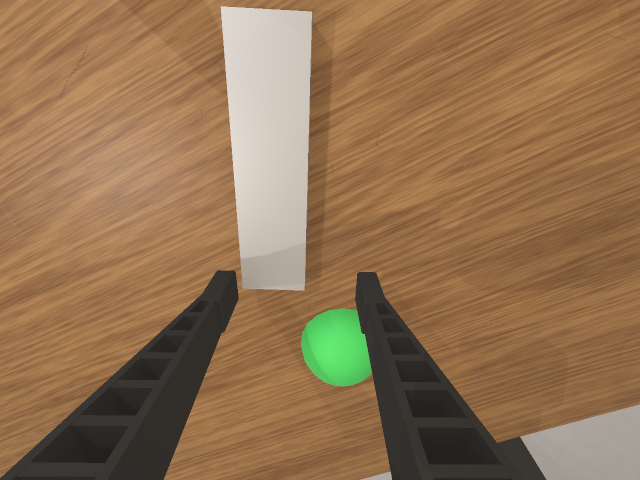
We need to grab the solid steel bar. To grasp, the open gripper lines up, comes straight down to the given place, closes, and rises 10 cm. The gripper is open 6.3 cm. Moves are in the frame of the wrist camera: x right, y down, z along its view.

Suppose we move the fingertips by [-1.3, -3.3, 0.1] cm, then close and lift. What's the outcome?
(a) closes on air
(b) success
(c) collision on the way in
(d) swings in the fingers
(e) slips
b

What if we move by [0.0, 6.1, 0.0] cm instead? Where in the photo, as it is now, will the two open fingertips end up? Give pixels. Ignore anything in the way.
[237, 400] and [355, 401]

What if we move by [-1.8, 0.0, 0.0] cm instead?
[204, 285] and [322, 286]
